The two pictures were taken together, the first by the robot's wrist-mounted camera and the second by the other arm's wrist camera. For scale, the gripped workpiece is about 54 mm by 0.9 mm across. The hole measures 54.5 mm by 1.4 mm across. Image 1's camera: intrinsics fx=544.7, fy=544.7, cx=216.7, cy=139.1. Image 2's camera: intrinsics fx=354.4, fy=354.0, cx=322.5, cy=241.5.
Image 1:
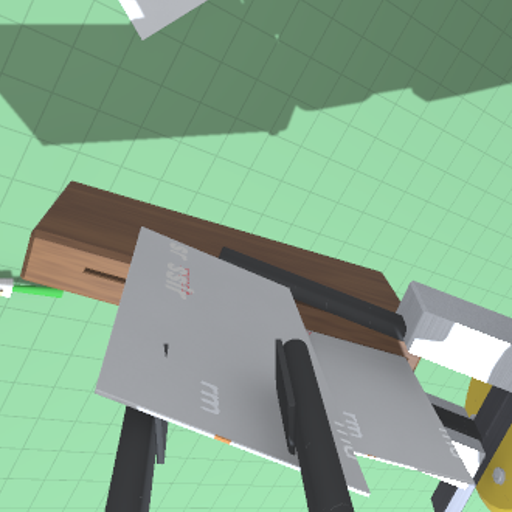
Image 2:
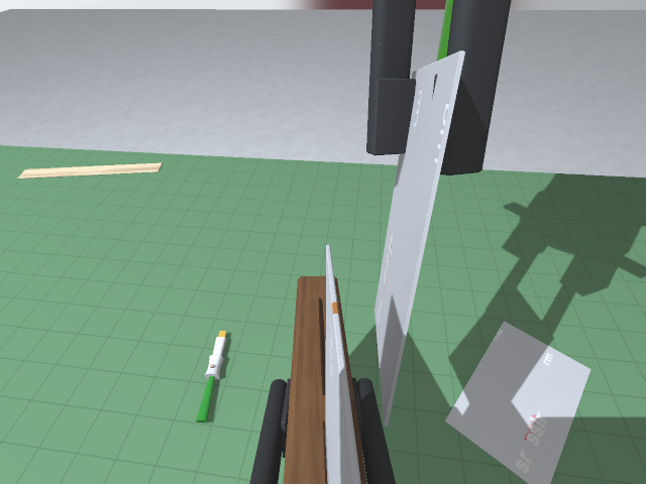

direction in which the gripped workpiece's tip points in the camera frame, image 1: [-0.04, -0.17, 0.98]
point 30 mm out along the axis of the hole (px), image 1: [153, 345]
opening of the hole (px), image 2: [322, 335]
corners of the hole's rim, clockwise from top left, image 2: [319, 297], [322, 297], [328, 391], [323, 391]
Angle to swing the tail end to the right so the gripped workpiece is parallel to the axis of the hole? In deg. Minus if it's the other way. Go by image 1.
-1
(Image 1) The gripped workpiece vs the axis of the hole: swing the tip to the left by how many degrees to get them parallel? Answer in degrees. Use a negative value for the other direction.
-1
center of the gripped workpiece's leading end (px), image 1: [216, 258]
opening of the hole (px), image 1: [161, 291]
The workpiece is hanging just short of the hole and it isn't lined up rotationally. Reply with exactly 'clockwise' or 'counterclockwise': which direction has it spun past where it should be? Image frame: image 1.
clockwise
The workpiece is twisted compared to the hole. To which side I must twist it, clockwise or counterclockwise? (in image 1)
Counterclockwise
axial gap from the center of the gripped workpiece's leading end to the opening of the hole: 1.8 mm
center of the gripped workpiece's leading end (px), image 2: [379, 355]
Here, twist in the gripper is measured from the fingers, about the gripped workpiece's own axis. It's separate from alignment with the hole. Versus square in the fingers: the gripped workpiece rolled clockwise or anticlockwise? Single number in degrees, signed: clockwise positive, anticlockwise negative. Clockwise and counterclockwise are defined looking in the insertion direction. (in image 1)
27
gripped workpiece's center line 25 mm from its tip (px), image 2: [391, 289]
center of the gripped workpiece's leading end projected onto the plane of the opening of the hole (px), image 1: [216, 256]
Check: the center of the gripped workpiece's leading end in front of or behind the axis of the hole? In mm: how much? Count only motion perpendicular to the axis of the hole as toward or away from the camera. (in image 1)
14.5 mm in front
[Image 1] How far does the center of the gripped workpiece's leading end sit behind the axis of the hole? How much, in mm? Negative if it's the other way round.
-14.5
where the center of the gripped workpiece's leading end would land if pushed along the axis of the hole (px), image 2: [379, 360]
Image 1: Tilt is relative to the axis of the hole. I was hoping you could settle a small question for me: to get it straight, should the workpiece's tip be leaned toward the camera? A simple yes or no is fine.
Yes
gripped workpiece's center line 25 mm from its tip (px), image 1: [219, 292]
